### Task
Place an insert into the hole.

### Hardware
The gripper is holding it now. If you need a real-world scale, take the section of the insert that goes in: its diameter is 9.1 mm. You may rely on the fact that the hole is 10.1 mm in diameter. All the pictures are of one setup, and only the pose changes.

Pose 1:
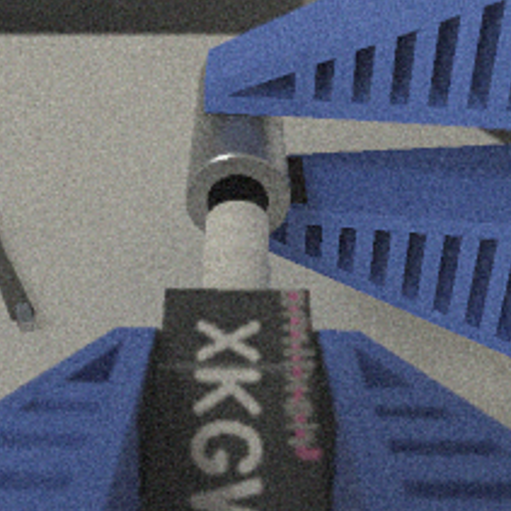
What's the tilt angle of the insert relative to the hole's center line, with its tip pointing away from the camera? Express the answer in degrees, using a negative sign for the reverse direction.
-18

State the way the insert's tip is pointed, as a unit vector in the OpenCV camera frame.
[0.03, -0.74, 0.67]

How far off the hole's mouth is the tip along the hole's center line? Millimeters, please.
11.6 mm

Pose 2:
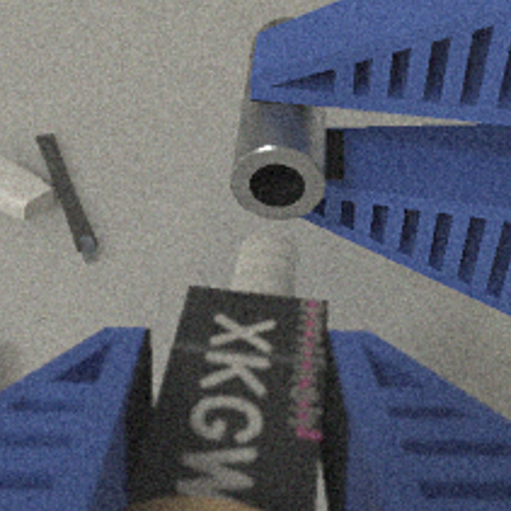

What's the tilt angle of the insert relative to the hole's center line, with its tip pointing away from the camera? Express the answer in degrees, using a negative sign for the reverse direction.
5

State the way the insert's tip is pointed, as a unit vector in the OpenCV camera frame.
[0.17, -0.54, 0.83]

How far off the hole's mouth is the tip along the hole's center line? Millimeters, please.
23.0 mm

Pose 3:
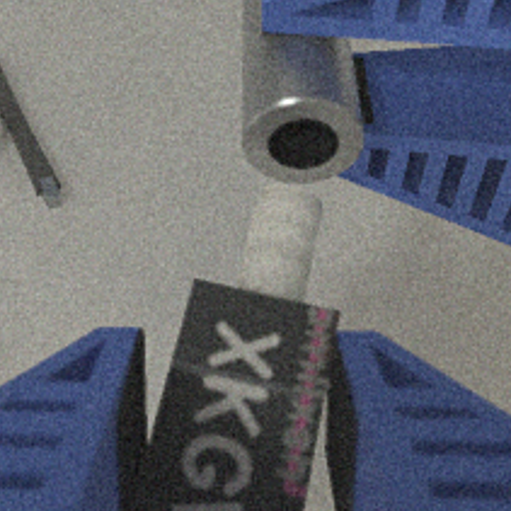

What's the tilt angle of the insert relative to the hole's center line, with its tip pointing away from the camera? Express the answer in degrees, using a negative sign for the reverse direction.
-14

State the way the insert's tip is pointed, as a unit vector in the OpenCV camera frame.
[0.25, -0.86, 0.45]

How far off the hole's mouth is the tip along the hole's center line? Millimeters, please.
7.1 mm

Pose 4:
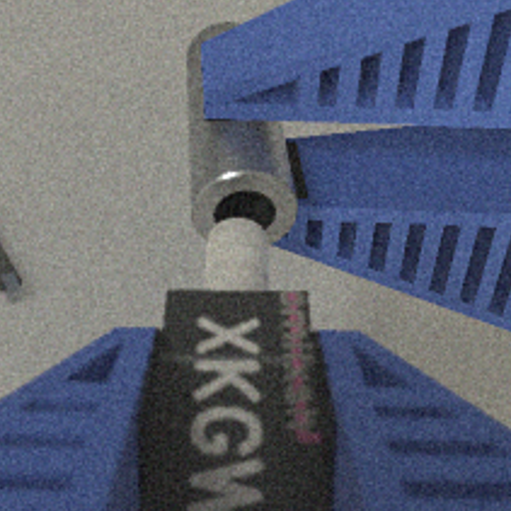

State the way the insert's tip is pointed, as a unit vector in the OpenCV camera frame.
[0.03, -0.62, 0.78]

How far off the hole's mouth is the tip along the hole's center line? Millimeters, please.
8.1 mm

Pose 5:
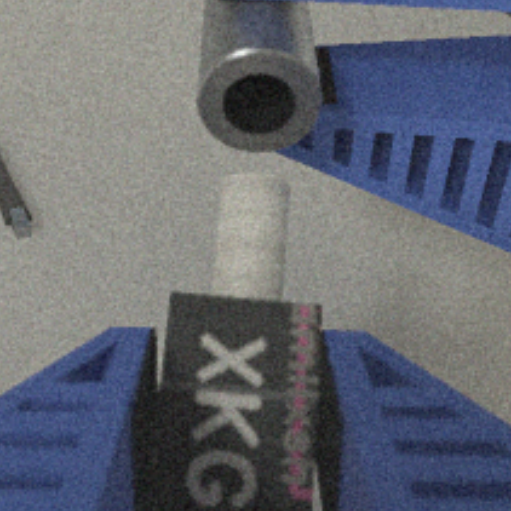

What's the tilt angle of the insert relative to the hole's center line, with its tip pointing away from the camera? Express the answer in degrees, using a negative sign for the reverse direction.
-33

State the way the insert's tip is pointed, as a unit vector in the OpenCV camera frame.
[0.10, -0.94, 0.31]

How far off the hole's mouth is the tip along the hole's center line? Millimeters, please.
8.4 mm

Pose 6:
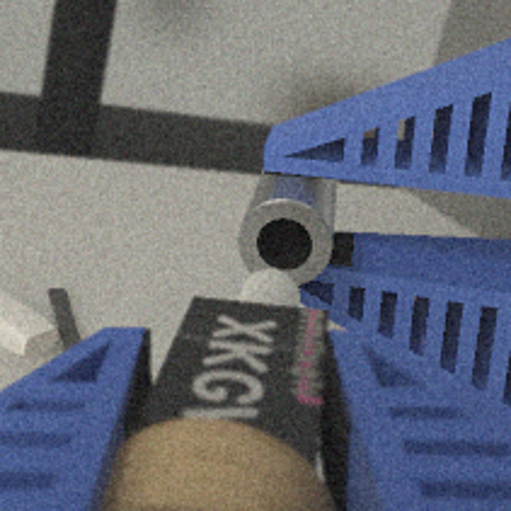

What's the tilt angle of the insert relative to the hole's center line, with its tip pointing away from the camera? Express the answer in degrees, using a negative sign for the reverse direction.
0

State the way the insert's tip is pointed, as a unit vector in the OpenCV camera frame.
[0.18, -0.28, 0.94]

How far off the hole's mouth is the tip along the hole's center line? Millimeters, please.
20.6 mm

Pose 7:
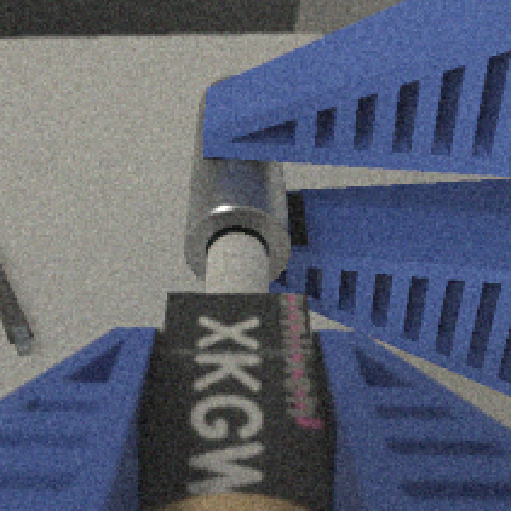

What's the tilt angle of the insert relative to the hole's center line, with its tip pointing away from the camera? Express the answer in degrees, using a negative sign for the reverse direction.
0

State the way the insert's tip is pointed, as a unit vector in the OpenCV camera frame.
[0.03, -0.52, 0.85]

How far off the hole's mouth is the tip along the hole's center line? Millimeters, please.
4.7 mm
